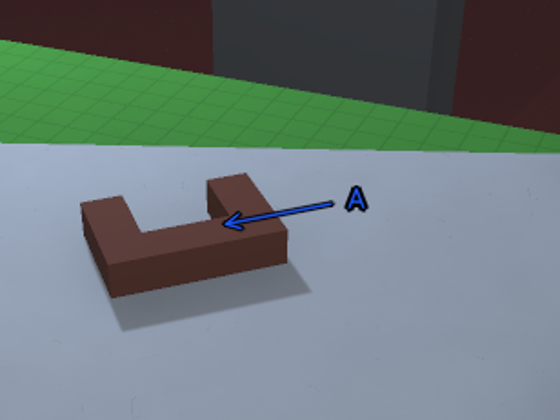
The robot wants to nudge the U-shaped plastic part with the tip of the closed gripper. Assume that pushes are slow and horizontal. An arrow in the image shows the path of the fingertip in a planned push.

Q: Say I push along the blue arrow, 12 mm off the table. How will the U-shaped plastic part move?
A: It slides along with almost no turn.
